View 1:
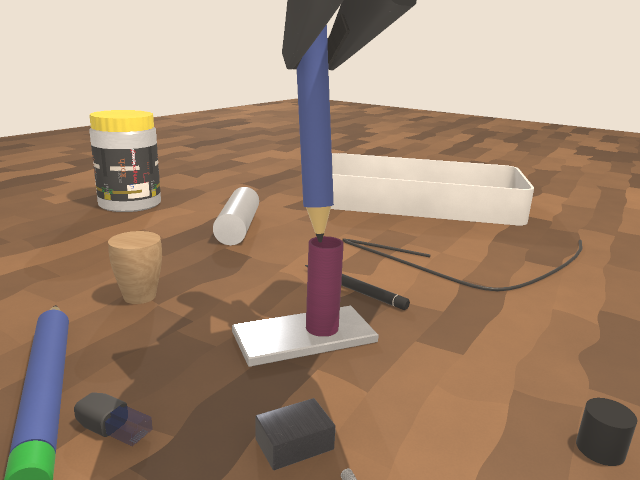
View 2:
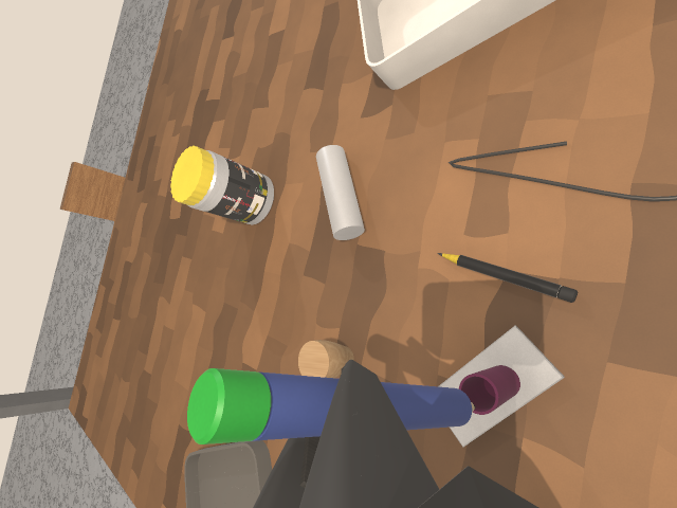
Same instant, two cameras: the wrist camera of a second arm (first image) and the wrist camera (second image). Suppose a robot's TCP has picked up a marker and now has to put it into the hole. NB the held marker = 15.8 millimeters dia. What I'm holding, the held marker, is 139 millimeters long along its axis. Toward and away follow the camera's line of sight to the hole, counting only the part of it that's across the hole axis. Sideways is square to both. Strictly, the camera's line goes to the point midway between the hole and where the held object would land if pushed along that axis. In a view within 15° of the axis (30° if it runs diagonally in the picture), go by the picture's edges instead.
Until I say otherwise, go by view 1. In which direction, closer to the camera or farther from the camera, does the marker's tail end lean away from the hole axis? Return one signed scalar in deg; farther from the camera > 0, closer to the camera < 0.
10
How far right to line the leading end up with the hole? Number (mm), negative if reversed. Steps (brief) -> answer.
Leading end at (320, 242), hole at (326, 242)
Gap along the axis ≈ 2.1 mm
Pushed straight in, it lands at (320, 245)
Its miss has a component of 6.0 px left
Scale that way ≈ 1.88 px/mm
Offset = 6.0 / 1.88 = 3.2 mm
So: 3.2
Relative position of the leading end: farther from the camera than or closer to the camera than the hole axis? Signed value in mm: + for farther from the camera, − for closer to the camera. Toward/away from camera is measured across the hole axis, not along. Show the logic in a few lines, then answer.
View 1: leading end at (320, 242), hole at (326, 242)
View 2: leading end at (473, 407), hole at (477, 393)
Let g be the gap along the axis, d the offset away from view 1's camera, and s the offset to the right in view 1
s ≈ -3.2 mm
In view 1 it looks 0.0 mm out along the axis: 0.93 g + 0.36 d = 0.0
In view 2 it looks 4.3 mm across the axis (down is positive): -0.97 d + 0.25 s = 4.3
Solving: g = 2.0 mm, d = -5.3 mm
So: -5.3
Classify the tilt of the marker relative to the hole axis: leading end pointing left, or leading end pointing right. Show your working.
Leading end at (320, 242)
50 mm back along its center line: (315, 145)
If it were straight, that would be at (324, 147)
The difference has a component of 8.6 px left
At about 2.0 px/mm, that's 8.6 / 2.0 = 4.3 mm
Its tail end leans asin(4.3 / 50) = 5° that way, so its leading end points right
So: right
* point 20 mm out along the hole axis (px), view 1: (327, 206)
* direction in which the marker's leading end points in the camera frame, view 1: [0.04, 0.98, 0.19]
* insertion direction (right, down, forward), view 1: [-0.04, 0.93, 0.36]
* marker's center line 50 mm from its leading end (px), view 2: (417, 406)
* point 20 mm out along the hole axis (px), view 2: (464, 400)
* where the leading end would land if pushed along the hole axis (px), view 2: (475, 406)
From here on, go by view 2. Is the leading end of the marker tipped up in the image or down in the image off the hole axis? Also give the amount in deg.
down, 11°
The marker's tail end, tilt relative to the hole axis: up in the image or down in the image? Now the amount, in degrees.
up, 11°
